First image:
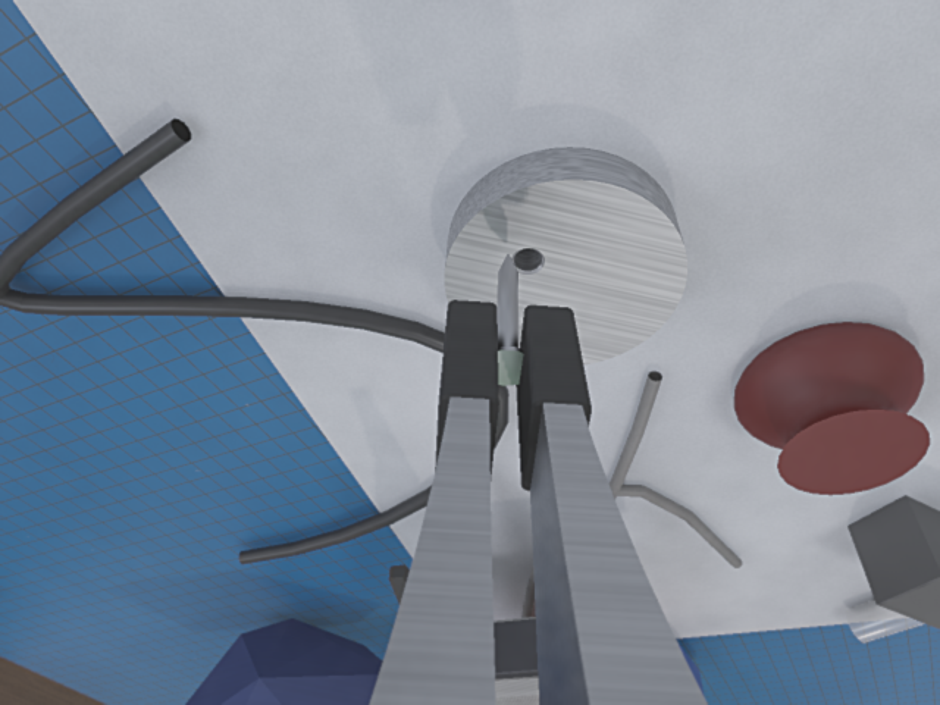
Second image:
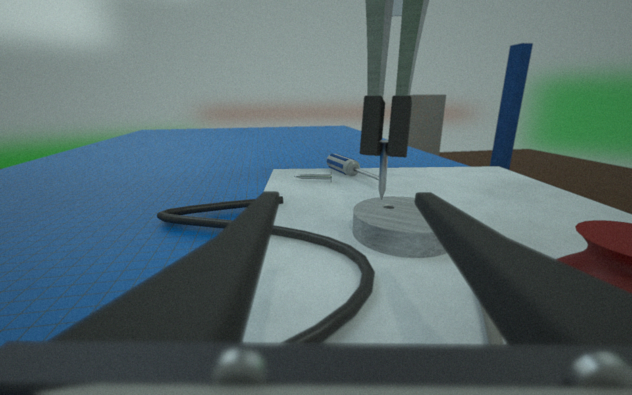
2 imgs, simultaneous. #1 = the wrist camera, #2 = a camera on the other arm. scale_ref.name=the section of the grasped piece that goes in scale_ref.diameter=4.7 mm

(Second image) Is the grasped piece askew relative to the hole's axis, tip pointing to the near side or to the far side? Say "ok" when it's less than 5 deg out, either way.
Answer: ok

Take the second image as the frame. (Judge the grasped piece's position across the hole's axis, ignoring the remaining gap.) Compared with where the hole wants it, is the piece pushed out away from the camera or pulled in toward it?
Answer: Pushed out

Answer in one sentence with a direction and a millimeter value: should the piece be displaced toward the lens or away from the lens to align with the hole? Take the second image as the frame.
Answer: It should be displaced 4.0 mm toward the lens.
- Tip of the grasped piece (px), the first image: (508, 254)
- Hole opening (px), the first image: (527, 261)
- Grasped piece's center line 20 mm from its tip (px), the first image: (507, 312)
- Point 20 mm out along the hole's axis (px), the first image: (529, 318)
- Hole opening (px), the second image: (388, 206)
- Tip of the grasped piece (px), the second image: (381, 200)
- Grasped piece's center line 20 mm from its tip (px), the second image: (383, 168)
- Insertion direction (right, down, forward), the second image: [0.01, 0.95, 0.31]
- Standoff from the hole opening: 2.5 mm
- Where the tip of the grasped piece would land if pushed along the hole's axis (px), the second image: (381, 203)
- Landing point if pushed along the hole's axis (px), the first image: (508, 248)
